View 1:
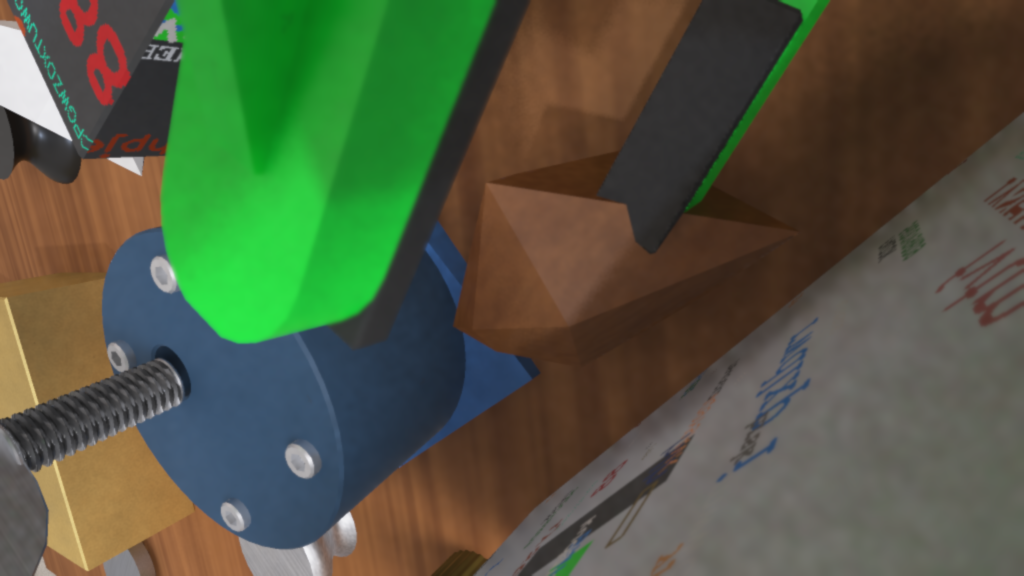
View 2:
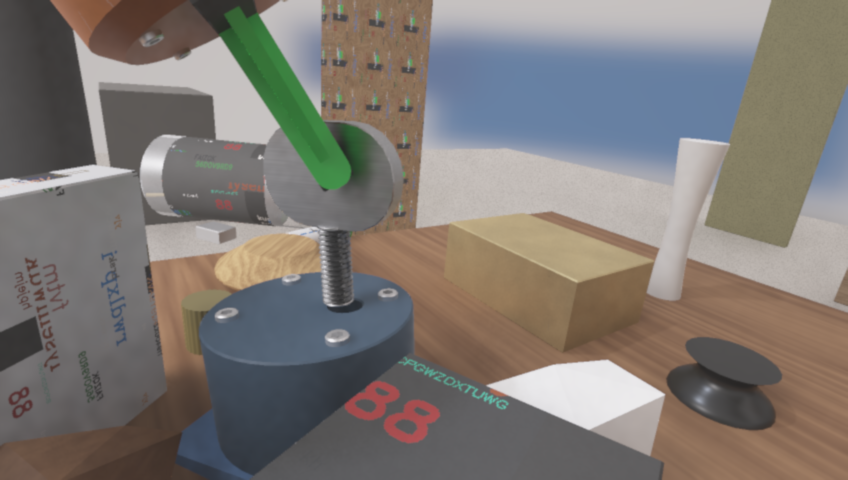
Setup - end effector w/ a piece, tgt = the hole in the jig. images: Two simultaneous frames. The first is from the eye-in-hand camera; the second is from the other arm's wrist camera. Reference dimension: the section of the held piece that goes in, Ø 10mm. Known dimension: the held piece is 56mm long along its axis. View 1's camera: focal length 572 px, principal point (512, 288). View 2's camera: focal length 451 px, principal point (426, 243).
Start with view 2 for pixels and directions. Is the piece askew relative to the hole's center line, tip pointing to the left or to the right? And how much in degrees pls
left, 1°
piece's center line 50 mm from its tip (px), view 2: (328, 142)
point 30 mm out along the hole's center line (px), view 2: (339, 214)
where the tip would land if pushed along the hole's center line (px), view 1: (177, 377)
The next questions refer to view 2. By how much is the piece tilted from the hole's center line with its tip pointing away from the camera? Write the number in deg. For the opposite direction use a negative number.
2
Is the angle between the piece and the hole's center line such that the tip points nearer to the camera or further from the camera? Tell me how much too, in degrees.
further, 2°
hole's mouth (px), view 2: (345, 305)
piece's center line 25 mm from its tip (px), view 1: (8, 450)
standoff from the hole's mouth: 1.7 mm
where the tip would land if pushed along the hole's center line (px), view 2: (339, 305)
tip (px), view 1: (169, 381)
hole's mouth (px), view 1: (170, 372)
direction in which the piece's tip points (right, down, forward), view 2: [0.00, 0.95, 0.32]
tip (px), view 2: (338, 300)
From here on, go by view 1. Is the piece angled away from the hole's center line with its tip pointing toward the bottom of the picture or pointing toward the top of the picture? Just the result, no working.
down
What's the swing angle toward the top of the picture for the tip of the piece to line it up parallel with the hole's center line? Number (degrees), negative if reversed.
2
